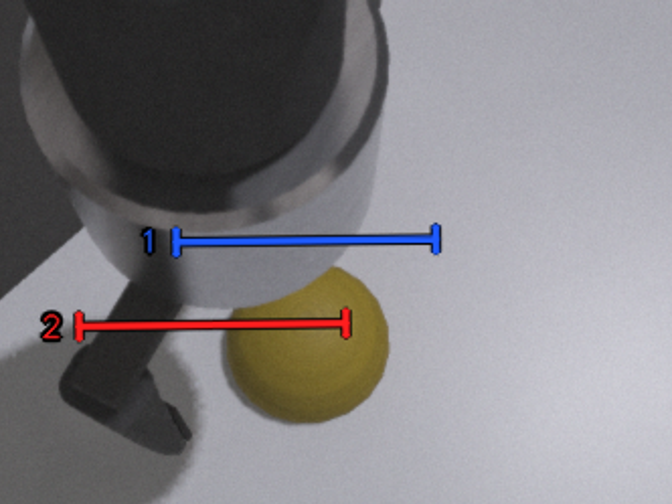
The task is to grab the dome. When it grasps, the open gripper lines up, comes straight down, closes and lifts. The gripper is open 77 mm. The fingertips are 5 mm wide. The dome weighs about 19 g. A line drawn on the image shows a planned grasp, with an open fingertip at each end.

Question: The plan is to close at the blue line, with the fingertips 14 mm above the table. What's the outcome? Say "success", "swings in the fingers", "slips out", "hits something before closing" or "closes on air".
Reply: closes on air
